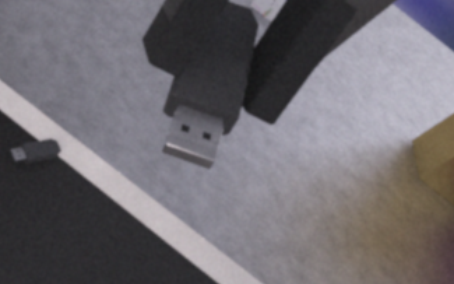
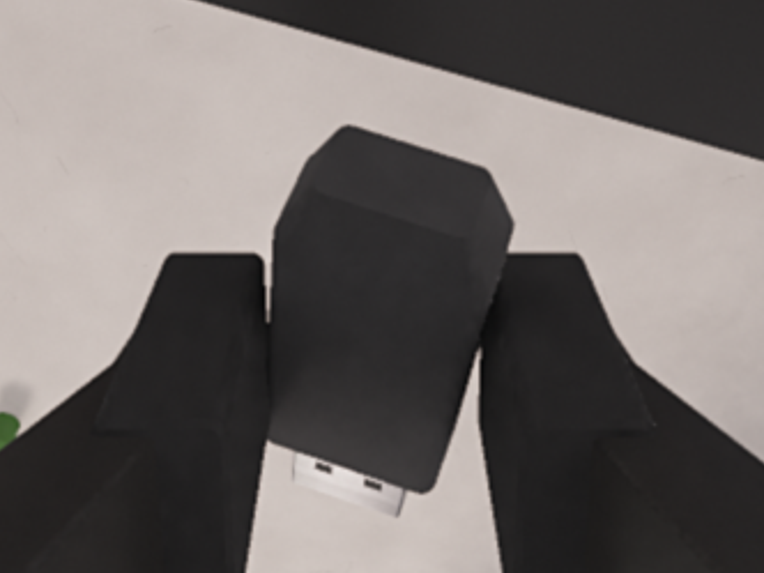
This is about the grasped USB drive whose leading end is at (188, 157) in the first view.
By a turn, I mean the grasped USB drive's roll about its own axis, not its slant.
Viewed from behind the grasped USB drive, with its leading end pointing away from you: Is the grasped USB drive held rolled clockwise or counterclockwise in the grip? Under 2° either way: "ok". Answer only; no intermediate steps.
clockwise

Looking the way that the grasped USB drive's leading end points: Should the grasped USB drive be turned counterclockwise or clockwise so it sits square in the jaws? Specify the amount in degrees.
counterclockwise, 19°

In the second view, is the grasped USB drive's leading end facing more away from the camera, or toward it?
away

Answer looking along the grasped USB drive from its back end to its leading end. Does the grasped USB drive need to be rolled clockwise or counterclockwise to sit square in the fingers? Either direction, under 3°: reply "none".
counterclockwise

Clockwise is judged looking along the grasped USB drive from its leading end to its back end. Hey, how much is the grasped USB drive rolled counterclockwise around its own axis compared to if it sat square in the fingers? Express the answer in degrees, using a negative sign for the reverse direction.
19
